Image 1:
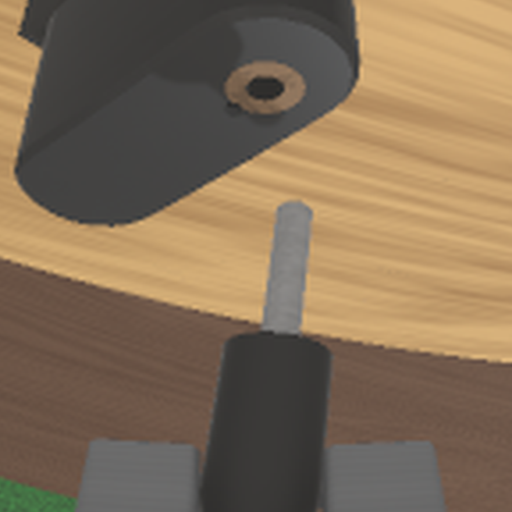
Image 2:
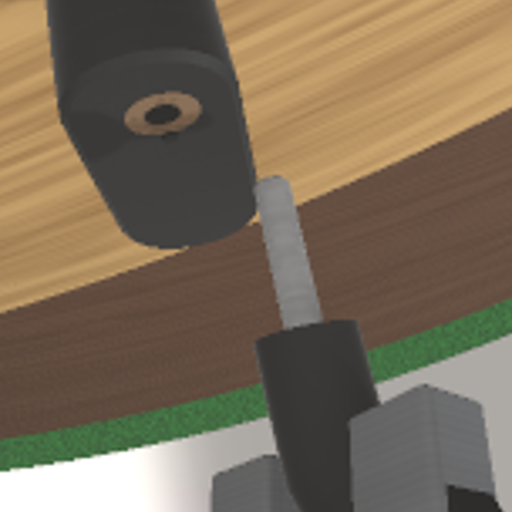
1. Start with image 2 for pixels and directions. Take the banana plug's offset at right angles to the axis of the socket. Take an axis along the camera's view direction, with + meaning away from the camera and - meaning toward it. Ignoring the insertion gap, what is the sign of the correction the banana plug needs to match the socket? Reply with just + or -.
-
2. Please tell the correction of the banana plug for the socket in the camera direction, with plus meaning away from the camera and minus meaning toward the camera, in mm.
-5.0 mm
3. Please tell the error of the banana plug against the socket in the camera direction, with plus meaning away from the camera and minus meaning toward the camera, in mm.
+5.0 mm
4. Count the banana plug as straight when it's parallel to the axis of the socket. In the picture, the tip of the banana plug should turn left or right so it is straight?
left
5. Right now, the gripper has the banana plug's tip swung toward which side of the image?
Right
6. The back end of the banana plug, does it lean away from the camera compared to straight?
Yes
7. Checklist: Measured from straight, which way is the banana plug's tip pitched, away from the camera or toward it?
The tip is pitched 4° toward the camera.
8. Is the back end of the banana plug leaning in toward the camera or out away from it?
away
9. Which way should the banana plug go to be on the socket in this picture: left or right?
left
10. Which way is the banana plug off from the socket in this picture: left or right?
right
